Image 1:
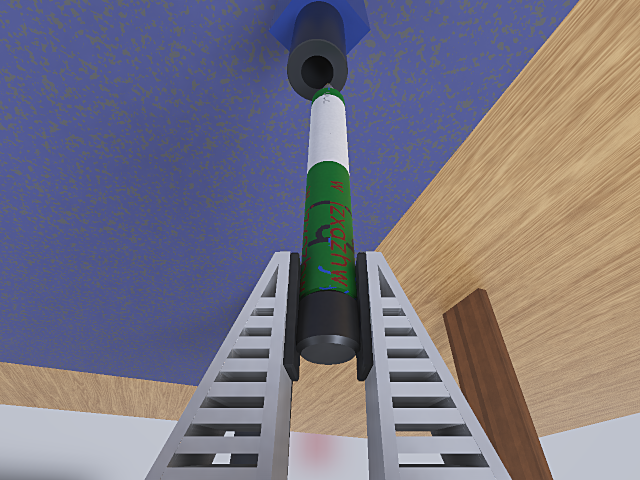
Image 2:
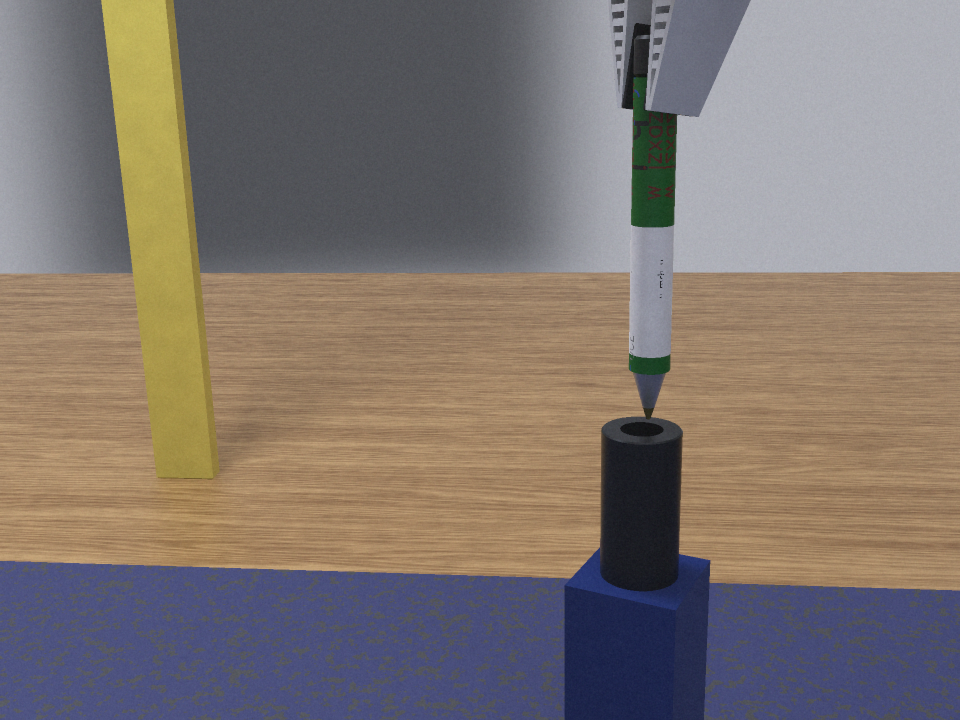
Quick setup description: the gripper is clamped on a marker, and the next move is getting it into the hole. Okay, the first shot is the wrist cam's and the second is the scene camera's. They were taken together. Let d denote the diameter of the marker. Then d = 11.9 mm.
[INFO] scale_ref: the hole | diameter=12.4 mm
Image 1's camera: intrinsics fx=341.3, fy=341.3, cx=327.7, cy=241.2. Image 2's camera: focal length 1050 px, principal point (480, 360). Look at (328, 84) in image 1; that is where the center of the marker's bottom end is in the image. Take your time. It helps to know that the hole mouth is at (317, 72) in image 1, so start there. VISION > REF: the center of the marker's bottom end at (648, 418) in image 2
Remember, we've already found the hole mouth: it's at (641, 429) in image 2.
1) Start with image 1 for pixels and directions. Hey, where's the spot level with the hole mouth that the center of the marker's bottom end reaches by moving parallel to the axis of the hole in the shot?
(328, 83)
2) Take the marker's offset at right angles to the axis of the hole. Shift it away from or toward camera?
Toward
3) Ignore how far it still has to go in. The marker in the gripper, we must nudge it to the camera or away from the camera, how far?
To the camera, 4 mm.
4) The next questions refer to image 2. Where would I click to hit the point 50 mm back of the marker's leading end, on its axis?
(652, 249)
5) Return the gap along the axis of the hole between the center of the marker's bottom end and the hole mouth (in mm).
1 mm
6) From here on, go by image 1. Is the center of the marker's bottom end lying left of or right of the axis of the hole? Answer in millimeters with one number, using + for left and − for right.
-4
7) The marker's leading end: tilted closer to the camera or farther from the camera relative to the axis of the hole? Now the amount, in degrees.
0°
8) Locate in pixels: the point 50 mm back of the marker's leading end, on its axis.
(328, 163)
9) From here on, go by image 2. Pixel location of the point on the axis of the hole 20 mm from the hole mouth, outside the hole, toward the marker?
(643, 362)
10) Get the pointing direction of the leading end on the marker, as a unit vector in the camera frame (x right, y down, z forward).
[0.02, 0.96, 0.27]
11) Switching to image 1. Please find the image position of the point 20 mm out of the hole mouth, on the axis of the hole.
(316, 98)
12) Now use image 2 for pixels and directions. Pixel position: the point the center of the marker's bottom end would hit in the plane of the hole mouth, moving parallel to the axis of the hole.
(648, 423)
